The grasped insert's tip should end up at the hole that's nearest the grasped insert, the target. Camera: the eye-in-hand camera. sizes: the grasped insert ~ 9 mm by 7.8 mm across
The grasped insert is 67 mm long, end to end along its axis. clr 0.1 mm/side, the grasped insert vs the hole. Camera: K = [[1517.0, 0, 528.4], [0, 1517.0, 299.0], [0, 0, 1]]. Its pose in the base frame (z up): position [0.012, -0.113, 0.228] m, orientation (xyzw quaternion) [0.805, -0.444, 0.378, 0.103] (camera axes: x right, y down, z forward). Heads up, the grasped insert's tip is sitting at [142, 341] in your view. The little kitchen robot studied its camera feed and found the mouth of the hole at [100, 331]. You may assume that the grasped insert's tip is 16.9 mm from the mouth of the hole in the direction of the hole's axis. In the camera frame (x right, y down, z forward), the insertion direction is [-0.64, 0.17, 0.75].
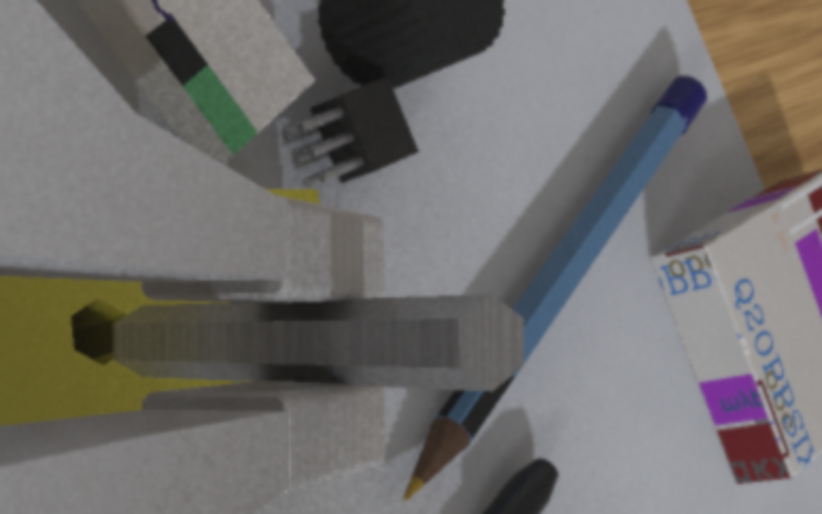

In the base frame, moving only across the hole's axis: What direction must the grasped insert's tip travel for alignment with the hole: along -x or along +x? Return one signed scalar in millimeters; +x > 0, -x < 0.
4.5
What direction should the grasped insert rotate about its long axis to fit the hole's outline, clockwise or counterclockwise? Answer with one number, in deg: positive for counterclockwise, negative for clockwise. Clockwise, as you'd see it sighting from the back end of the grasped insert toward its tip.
2
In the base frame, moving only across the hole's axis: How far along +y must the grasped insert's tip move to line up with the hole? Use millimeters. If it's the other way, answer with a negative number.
0.2
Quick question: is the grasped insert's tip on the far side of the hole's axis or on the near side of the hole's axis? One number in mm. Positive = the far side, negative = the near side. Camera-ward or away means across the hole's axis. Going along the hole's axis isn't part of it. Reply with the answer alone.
-3.4
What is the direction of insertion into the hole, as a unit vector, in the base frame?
[0.05, -0.06, -1.00]
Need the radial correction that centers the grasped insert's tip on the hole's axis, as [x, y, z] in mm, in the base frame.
[4.5, 0.2, 0.2]
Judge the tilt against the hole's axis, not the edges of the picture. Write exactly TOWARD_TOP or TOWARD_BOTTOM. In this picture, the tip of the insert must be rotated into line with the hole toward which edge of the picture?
TOWARD_BOTTOM
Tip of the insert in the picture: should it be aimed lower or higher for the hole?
lower
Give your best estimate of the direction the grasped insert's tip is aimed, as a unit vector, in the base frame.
[0.16, 0.04, -0.99]
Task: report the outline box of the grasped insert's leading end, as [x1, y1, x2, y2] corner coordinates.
[113, 307, 170, 374]
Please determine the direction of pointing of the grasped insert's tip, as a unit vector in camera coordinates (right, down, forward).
[-0.67, 0.02, 0.74]
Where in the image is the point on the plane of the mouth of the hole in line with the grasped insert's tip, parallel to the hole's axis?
[85, 359]
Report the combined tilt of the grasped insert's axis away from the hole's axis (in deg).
9
